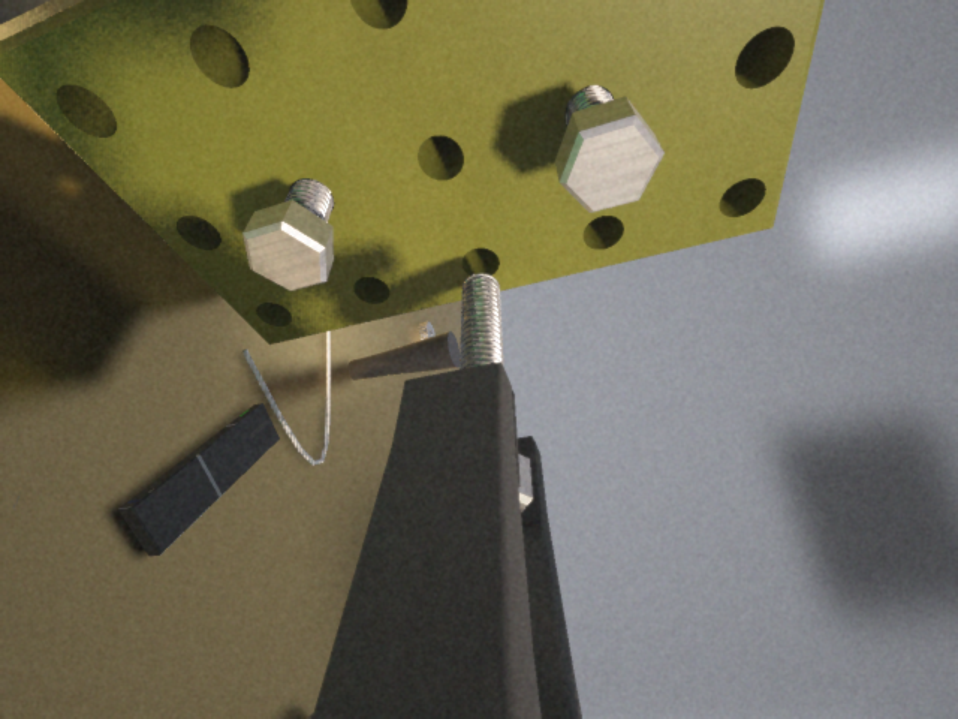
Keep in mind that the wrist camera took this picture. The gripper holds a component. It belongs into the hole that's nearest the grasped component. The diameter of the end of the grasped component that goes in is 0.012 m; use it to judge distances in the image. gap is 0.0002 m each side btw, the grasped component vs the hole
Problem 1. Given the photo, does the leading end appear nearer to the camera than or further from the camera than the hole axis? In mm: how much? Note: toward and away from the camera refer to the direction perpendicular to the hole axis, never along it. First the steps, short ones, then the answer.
Leading end at (480, 287), hole at (480, 263)
Gap along the axis ≈ 11.5 mm
Pushed straight in, it lands at (480, 263)
Its miss has a component of 0.1 px further from the camera
Scale that way ≈ 2.46 px/mm
Offset = 0.1 / 2.46 = 0.0 mm
=> 0.0 mm
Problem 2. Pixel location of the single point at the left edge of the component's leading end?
(462, 287)
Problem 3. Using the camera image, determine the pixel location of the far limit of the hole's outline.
(480, 278)
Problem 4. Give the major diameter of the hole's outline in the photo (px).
38
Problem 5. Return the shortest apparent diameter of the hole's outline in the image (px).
30
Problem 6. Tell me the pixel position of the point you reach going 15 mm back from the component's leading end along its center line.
(481, 322)
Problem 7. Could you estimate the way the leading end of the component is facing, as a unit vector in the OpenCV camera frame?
[-0.01, -0.77, 0.64]
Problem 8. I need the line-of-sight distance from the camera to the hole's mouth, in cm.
15.1 cm
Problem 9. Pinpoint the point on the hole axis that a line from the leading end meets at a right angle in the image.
(481, 287)
